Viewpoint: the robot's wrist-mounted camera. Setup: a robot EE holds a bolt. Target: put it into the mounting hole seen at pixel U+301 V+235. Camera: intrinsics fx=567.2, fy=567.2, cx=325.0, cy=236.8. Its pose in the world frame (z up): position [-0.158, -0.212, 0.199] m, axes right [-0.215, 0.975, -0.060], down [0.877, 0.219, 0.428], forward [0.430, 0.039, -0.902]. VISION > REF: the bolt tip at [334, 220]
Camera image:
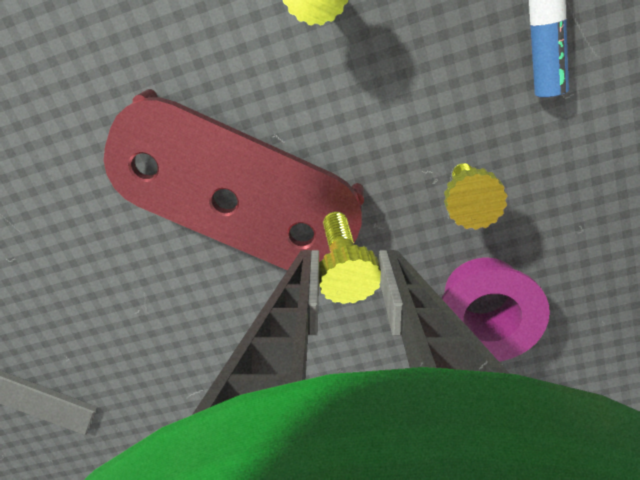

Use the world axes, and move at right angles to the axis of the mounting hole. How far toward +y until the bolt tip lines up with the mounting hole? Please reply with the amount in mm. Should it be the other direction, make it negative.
-9.8
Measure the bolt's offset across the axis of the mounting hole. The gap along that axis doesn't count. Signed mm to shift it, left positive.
10.5 mm
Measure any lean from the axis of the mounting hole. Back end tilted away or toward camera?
away
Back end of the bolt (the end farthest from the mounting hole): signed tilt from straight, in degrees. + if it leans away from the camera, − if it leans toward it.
16°
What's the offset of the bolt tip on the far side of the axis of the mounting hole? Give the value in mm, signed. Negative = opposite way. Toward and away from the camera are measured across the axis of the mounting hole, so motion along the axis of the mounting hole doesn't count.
-12.2
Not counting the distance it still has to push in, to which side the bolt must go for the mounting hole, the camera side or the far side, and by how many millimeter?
To the far side, 12.2 mm.
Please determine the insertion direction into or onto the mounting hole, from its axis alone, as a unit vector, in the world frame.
[0.00, 0.00, -1.00]
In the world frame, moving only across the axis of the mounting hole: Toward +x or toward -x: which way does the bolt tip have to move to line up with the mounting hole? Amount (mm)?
12.7 mm +x
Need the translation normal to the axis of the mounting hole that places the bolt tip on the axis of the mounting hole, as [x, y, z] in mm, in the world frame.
[12.7, -9.8, 0.0]
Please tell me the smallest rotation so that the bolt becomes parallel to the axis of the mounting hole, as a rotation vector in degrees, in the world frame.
[16, -14, 0]
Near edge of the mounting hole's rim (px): [303, 224]
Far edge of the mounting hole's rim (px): [299, 247]
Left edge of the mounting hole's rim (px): [288, 233]
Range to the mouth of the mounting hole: 20.4 cm
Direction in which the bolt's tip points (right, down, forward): [-0.16, -0.67, 0.72]
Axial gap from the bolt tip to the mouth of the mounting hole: 9.2 mm
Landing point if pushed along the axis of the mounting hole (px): [335, 209]
